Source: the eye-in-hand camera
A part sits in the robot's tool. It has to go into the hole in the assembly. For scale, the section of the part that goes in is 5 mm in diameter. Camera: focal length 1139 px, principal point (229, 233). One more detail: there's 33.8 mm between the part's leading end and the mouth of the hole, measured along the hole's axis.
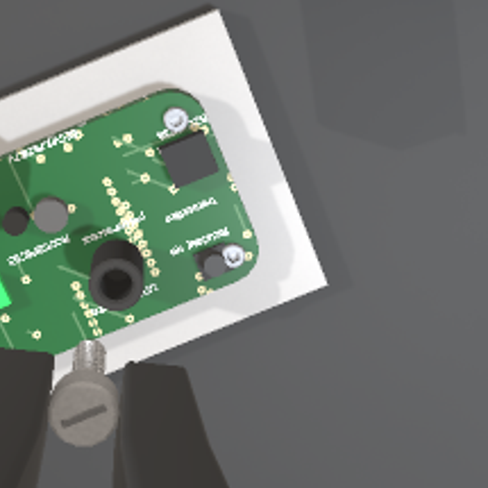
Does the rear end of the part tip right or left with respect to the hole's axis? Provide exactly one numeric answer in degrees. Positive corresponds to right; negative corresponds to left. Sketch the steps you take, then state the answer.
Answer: Tip at (90, 353)
20 mm back along its center line: (84, 406)
If it were straight, that would be at (83, 406)
The difference has a component of 0.6 px right
At about 7.34 px/mm, that's 0.6 / 7.34 = 0.1 mm
Its rear end leans asin(0.1 / 20) = 0° that way
Answer: 0
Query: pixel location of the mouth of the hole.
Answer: (116, 285)
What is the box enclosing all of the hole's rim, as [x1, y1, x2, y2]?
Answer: [100, 270, 132, 301]
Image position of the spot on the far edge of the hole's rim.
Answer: (114, 301)
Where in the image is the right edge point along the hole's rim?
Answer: (132, 287)
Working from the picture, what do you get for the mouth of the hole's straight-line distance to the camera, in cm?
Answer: 20.9 cm
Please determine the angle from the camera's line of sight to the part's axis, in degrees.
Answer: 22
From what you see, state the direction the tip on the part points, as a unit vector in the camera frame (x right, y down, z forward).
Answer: [-0.08, -0.27, 0.96]
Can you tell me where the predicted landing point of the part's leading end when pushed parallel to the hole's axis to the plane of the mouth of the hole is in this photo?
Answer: (98, 285)
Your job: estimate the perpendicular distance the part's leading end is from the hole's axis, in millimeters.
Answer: 3.3
